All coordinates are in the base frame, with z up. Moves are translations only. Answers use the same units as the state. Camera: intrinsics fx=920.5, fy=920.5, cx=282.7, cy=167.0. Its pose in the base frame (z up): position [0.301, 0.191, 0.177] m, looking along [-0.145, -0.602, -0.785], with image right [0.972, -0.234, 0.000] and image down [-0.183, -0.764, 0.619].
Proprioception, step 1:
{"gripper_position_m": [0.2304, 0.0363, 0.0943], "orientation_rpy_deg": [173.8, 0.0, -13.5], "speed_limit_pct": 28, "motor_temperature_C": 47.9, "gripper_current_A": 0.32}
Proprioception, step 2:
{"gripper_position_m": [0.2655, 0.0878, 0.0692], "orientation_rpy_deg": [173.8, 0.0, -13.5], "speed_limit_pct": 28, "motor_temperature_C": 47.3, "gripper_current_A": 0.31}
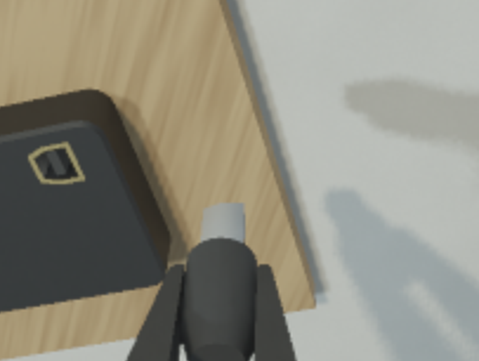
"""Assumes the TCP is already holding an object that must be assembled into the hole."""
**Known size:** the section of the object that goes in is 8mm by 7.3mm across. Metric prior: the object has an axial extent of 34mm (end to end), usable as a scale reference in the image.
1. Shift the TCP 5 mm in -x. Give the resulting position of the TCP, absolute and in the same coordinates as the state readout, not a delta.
[0.2605, 0.0878, 0.0692]
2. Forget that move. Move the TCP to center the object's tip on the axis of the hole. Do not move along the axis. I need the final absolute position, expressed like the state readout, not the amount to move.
[0.2251, 0.0842, 0.0692]
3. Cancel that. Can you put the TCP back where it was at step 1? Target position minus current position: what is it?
[-0.0351, -0.0515, 0.0251]
